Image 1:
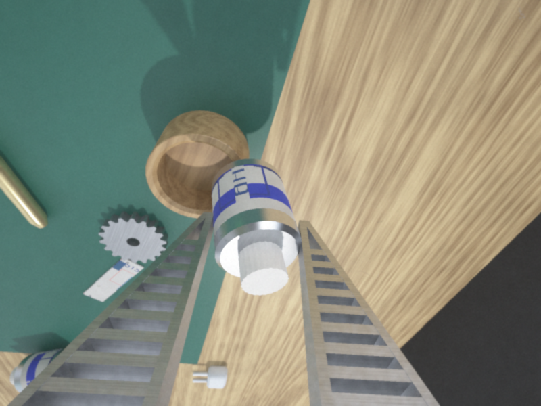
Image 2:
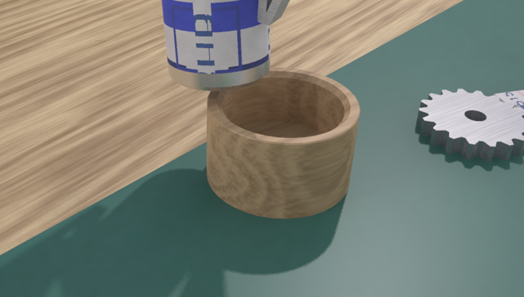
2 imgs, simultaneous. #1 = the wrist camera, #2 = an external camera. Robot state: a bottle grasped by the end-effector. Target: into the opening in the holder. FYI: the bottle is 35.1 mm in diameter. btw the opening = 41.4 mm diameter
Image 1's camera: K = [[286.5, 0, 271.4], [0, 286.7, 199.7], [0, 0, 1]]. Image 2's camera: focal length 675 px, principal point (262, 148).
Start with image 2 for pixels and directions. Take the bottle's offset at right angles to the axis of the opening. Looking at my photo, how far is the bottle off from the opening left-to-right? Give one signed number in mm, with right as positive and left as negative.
-22.0 mm

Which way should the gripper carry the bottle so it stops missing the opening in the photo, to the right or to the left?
It should carry it to the right.

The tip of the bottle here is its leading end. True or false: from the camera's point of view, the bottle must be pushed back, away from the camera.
False

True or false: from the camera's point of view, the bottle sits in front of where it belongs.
False

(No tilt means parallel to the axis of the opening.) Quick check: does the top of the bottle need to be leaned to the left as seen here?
No.

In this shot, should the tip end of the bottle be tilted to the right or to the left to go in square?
It should be tilted to the left.

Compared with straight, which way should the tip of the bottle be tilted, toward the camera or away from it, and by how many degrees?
Away from the camera, 7°
